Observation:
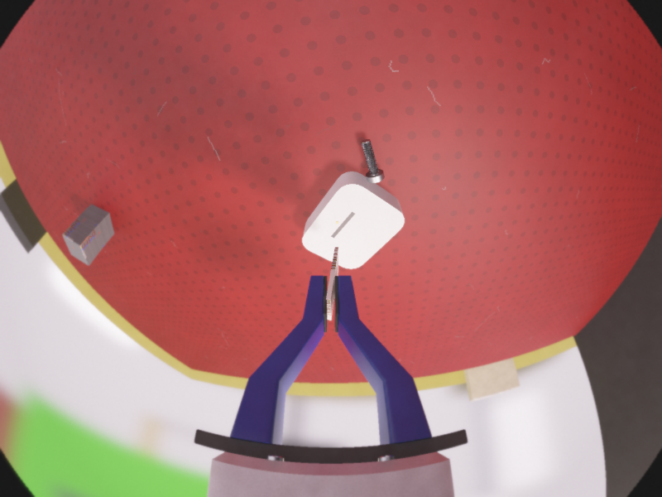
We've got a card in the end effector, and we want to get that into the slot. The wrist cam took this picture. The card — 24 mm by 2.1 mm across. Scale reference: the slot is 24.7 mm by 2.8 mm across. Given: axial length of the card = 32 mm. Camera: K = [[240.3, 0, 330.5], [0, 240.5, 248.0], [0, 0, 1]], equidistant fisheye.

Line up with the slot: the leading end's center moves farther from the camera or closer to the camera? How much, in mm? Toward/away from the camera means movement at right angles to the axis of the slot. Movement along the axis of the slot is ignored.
closer, 4.1 mm
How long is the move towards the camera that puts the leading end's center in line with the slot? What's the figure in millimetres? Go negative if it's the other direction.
4.1
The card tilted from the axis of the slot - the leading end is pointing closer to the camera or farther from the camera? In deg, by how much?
closer, 7 deg
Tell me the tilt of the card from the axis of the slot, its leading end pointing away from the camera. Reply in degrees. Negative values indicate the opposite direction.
-7
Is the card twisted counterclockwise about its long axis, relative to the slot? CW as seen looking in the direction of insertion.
yes
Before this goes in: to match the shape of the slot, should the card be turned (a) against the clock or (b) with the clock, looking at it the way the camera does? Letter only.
b
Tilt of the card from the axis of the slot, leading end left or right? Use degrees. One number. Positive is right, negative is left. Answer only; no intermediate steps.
5
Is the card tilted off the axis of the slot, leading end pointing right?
yes
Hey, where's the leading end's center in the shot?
(336, 260)
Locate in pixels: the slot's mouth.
(342, 225)
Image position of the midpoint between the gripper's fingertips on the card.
(331, 285)
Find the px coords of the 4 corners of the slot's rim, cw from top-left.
(352, 211), (355, 213), (334, 238), (330, 236)
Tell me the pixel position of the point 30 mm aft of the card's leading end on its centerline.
(329, 307)
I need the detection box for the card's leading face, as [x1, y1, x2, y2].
[334, 246, 338, 272]
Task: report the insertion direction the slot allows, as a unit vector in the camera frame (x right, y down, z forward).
[0.05, -0.68, 0.73]
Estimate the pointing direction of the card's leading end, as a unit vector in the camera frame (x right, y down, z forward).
[0.13, -0.75, 0.65]
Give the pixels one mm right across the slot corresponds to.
1.5
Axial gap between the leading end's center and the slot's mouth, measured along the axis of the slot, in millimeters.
27.8 mm
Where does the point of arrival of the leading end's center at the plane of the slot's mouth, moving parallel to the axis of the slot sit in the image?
(338, 230)
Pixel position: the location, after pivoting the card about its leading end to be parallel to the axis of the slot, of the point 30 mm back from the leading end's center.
(334, 303)
